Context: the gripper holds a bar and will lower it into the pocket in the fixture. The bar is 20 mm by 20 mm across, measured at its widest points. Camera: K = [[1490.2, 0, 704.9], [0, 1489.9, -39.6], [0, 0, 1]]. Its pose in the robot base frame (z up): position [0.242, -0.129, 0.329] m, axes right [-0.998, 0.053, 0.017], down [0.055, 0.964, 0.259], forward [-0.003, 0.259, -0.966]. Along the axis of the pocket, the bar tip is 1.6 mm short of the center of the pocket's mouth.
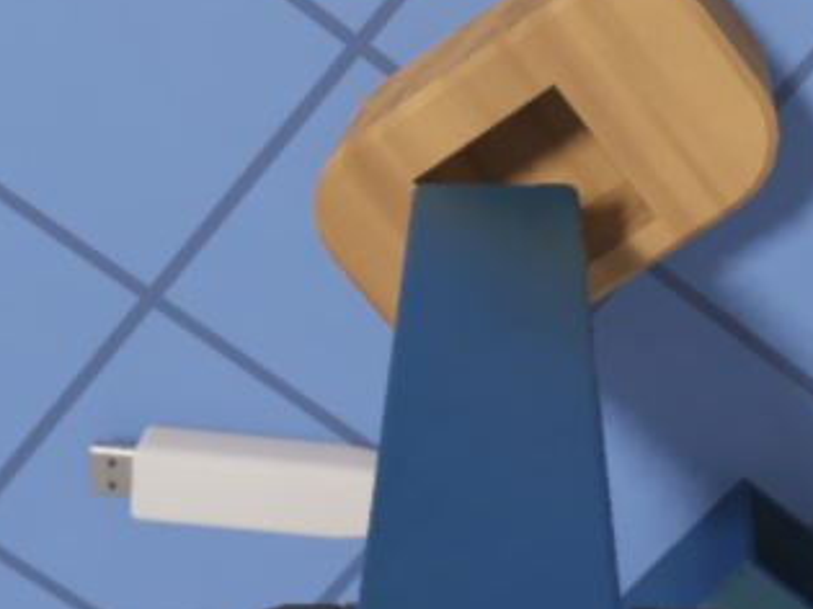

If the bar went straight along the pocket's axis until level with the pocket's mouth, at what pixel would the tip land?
[496, 252]
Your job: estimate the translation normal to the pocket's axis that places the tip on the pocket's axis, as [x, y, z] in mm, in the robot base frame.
[-5.5, -6.8, 0.0]
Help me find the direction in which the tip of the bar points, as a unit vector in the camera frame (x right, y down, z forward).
[-0.13, -0.30, 0.95]
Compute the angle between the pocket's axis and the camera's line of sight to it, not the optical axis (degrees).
25
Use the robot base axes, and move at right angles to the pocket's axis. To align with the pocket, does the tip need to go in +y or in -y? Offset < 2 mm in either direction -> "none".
-y
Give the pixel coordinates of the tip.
[494, 258]
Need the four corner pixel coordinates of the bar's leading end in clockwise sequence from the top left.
[411, 184], [579, 183], [574, 329], [411, 331]
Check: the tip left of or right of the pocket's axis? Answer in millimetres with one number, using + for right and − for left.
-3.2
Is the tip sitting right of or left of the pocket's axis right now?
left
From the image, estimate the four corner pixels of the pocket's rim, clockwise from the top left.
[411, 180], [554, 83], [659, 218], [518, 311]
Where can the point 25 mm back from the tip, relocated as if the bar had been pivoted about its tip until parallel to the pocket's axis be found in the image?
[466, 364]
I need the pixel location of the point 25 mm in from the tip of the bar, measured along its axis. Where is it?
[493, 372]
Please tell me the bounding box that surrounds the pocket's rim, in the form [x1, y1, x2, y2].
[411, 83, 659, 311]
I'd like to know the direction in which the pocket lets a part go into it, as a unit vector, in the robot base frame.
[0.00, 0.00, -1.00]
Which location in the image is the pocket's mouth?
[536, 199]
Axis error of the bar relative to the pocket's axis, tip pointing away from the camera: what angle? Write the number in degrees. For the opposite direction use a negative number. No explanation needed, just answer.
-1
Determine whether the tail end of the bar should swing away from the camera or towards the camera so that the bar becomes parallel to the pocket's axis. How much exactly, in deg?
1° towards
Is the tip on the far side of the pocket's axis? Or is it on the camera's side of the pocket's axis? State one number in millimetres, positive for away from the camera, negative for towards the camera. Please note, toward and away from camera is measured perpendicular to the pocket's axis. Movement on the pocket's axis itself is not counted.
8.1
